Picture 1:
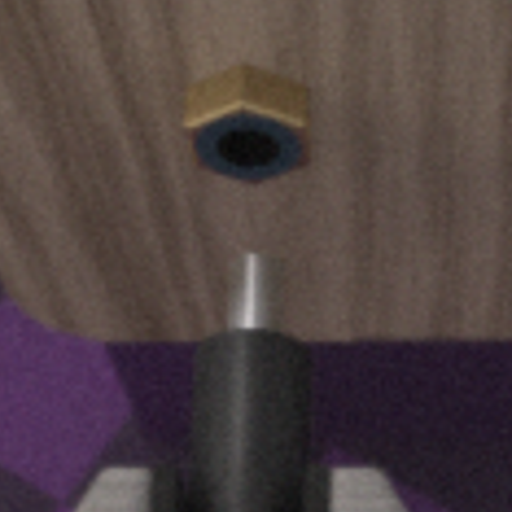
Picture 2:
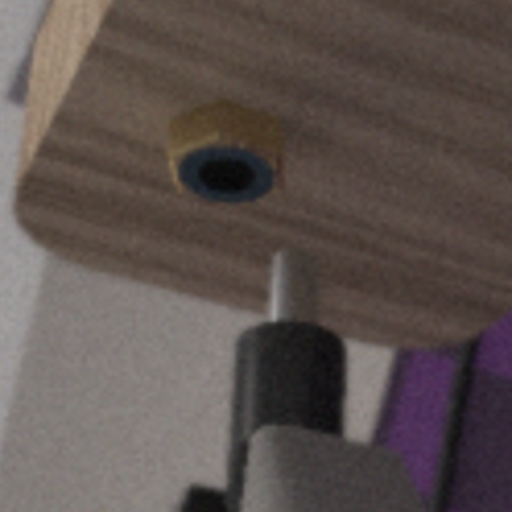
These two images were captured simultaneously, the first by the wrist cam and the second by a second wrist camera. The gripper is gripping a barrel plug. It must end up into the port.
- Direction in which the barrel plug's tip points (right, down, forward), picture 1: [0.00, -0.92, 0.39]
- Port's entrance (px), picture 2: (226, 175)
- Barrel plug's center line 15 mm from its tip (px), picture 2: (289, 382)
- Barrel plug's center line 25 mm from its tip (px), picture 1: (249, 489)
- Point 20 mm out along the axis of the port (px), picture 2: (216, 342)
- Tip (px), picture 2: (295, 257)
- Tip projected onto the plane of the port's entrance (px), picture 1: (260, 197)
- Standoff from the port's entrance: 7.7 mm
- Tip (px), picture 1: (257, 261)
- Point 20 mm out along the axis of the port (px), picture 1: (240, 328)
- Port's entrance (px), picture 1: (248, 148)
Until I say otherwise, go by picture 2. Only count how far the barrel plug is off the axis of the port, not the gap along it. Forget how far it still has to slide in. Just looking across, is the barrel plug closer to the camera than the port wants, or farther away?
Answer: farther away
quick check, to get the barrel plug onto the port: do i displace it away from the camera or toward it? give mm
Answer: toward the camera, 2.8 mm
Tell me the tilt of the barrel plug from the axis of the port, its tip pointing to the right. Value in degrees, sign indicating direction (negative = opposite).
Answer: 1
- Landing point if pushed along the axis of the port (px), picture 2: (297, 196)
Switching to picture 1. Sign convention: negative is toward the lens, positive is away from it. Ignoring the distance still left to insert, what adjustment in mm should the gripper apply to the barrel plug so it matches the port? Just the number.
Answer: -8.1
